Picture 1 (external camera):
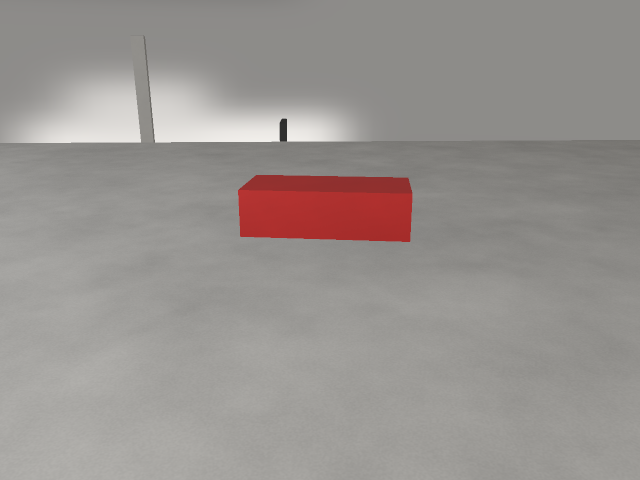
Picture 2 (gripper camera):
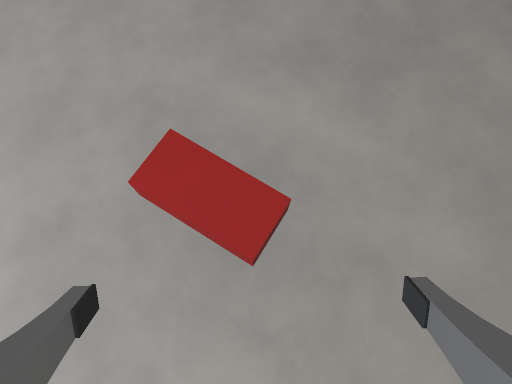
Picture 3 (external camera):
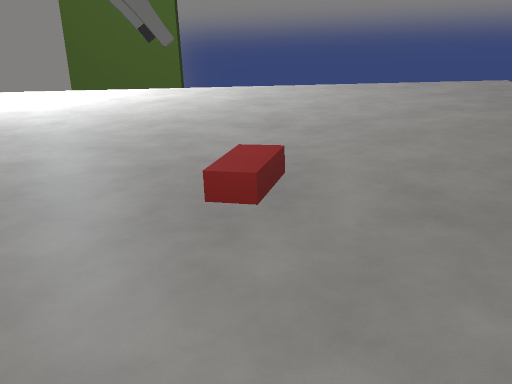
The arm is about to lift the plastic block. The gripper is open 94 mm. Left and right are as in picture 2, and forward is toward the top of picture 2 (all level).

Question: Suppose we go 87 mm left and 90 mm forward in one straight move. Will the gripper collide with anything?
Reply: No.
